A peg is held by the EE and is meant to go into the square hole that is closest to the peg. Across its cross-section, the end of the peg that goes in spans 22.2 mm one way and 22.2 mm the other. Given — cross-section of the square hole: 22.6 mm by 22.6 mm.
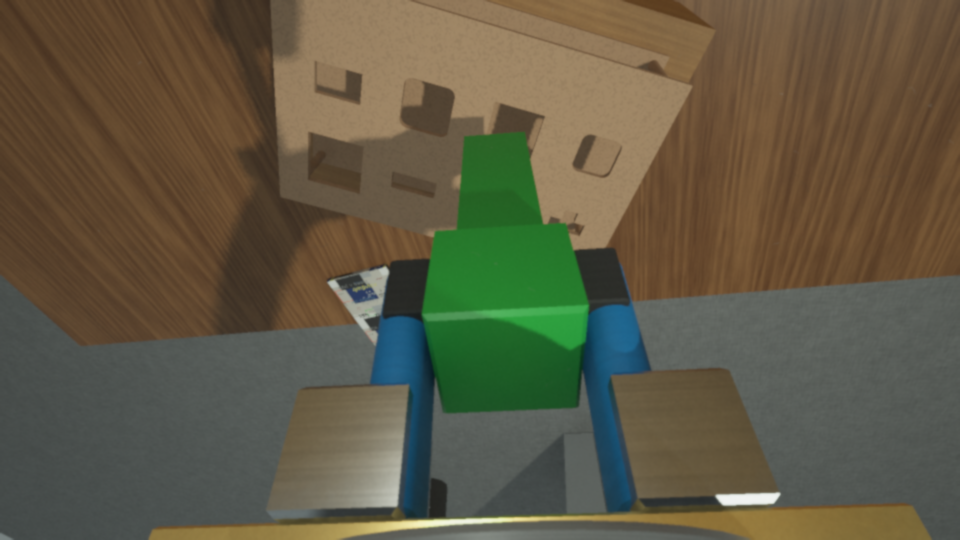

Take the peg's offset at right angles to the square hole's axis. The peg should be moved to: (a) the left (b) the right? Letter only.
b
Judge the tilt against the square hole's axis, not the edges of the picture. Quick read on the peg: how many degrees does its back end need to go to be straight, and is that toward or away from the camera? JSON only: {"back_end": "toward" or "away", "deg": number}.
{"back_end": "away", "deg": 2}
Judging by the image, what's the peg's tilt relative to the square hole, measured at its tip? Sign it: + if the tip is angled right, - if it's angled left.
-6°
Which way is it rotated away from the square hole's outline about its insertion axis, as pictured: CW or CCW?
CCW
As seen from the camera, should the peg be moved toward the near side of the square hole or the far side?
far
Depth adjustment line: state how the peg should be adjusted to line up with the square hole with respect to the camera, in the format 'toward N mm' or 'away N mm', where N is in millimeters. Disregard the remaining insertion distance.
away 2.9 mm
